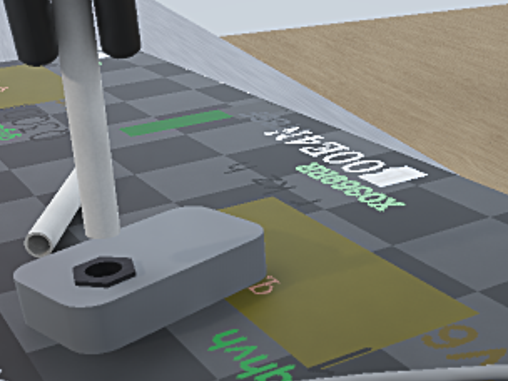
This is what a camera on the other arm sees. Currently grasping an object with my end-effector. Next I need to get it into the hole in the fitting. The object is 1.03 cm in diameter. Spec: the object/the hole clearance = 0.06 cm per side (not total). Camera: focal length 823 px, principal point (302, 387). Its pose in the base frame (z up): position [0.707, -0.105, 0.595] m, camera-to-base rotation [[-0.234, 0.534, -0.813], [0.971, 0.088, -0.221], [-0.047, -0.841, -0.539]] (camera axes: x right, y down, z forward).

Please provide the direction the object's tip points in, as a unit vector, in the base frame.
[0.02, -0.04, -1.00]

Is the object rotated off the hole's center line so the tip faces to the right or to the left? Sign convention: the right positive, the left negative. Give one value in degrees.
-3

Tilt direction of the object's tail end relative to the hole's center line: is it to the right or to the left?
right

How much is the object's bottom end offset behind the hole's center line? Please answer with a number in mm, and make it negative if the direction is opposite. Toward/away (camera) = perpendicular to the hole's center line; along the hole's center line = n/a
0

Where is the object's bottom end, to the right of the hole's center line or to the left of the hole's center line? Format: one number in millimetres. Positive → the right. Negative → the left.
+2

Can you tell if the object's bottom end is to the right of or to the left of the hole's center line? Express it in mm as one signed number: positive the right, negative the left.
+2

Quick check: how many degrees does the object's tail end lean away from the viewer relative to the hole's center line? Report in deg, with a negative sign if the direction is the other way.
0

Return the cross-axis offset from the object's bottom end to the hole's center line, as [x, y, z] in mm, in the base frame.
[0.9, -1.6, 0.0]
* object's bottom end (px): (103, 232)
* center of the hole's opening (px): (103, 269)
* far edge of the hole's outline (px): (102, 262)
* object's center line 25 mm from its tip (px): (91, 148)
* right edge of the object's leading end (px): (120, 230)
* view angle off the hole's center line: 67 deg
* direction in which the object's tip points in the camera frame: [0.00, 0.85, 0.53]
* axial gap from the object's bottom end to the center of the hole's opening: 12 mm
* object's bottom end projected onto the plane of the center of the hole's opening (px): (109, 268)
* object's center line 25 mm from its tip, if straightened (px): (87, 149)
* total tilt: 3 deg
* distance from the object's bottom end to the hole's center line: 2 mm
